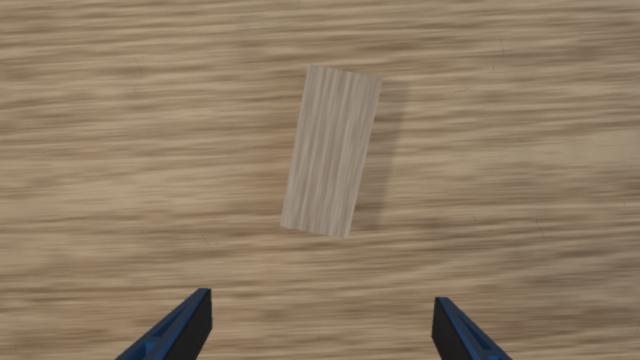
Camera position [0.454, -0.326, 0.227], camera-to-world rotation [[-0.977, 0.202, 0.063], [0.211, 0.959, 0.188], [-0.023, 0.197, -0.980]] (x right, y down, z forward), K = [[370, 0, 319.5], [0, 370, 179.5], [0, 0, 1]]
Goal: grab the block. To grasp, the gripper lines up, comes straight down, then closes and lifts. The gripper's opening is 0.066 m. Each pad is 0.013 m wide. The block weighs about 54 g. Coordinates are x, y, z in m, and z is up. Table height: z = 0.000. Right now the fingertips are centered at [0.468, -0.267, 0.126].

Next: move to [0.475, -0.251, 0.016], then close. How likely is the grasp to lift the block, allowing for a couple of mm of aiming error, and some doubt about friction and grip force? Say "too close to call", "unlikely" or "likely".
unlikely
